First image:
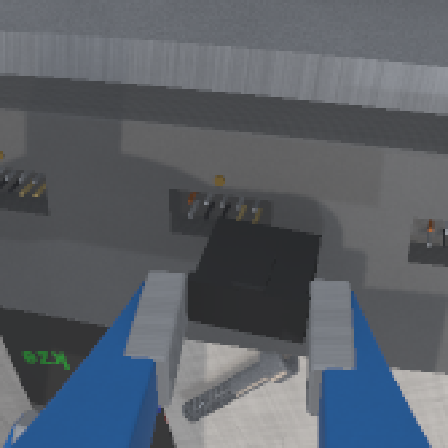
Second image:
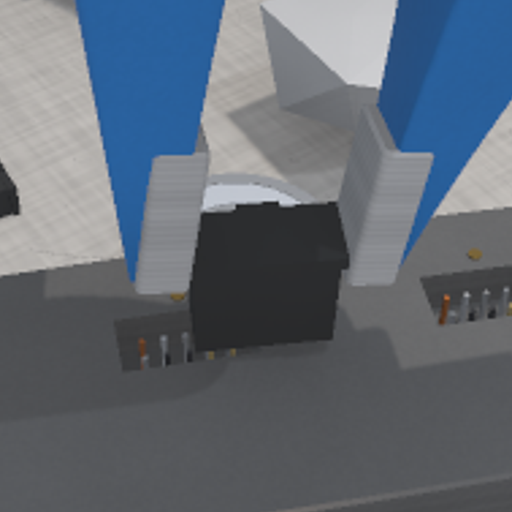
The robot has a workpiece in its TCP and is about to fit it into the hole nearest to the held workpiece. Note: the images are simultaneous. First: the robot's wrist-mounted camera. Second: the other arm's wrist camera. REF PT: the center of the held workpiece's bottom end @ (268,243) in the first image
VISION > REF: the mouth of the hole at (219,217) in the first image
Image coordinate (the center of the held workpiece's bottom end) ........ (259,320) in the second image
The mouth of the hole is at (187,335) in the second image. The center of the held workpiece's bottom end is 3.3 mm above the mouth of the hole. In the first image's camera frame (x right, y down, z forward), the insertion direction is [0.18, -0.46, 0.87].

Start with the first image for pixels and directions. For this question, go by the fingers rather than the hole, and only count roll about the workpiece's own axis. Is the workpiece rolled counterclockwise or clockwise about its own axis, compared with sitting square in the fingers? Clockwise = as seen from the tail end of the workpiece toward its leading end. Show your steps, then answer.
Across its leading end, its midline runs from (218,233) to (318,253)
Square in the fingers, that would run from (218,236) to (319,251)
So it's rolled about 3° clockwise
Answer: Clockwise

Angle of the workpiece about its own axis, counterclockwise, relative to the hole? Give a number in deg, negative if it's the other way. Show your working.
Across its leading end, its midline runs from (218,233) to (318,253)
Matched to the hole, that would run from (218,236) to (319,250)
So it's rolled about 4° clockwise
Answer: -4

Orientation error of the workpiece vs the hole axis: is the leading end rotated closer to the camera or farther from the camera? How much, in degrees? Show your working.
If it were straight, the workpiece would be seen about 34° from end-on
It's seen about 41° from end-on
Its tail end leans 41 - 34 = 7° farther from the camera, so its leading end points closer to the camera
Answer: 7 deg closer

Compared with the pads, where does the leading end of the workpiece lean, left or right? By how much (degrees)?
9 deg right

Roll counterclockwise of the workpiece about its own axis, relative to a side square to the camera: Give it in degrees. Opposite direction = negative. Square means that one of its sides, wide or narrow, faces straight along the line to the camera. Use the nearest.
+10
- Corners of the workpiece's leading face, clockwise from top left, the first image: (219,214), (321,234), (316,271), (217,252)
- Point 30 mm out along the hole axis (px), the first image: (171,319)
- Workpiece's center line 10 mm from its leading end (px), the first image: (255,281)
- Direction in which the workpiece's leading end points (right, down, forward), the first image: [0.20, -0.56, 0.81]
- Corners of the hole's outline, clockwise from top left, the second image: (113,320), (248,300), (262,351), (122,372)
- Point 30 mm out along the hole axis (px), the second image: (180,166)
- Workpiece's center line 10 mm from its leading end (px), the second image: (262,274)
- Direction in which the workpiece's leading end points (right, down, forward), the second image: [0.05, 0.51, 0.86]
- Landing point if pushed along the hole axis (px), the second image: (259,337)
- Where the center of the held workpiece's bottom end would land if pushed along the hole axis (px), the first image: (271,233)

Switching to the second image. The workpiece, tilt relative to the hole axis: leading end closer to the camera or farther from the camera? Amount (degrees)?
6 deg farther

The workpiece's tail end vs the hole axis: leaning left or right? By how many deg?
0 deg

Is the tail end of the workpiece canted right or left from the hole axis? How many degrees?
0 deg
